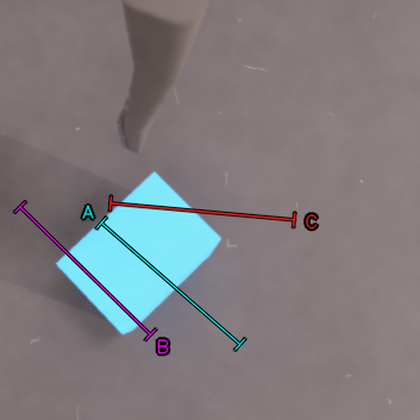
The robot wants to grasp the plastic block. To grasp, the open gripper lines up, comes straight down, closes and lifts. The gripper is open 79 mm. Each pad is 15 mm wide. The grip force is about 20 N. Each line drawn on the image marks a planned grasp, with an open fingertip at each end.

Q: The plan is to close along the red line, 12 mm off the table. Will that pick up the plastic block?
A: No.
